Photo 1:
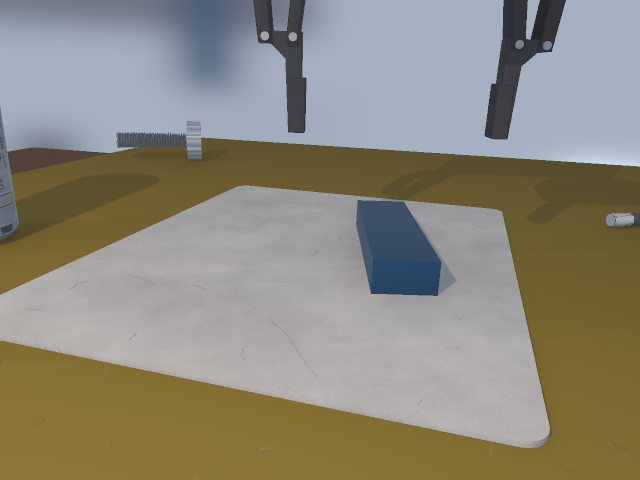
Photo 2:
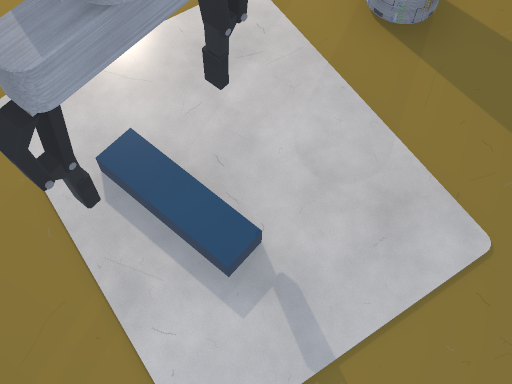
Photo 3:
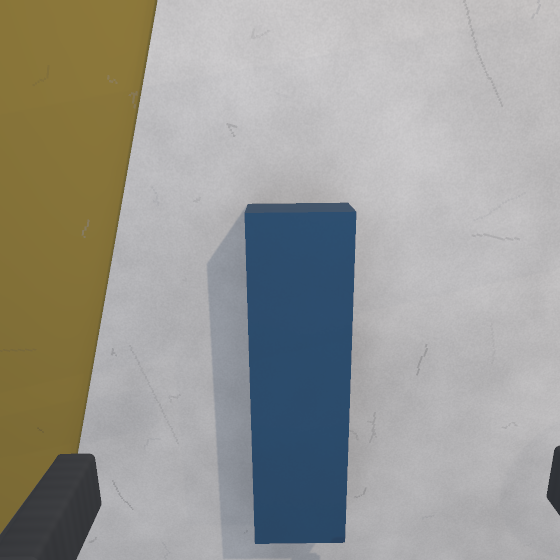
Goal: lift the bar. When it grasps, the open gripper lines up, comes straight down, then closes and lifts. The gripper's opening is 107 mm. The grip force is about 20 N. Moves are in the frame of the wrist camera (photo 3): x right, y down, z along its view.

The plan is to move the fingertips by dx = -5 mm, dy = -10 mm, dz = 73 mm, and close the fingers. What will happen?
It's held firmly, and lifts cleanly.

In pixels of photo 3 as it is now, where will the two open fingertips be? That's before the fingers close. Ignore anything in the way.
[155, 377] and [435, 373]

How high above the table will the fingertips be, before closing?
6 mm

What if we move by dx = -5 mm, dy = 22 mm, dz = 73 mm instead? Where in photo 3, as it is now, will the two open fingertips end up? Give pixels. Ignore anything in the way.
[155, 461] and [435, 456]
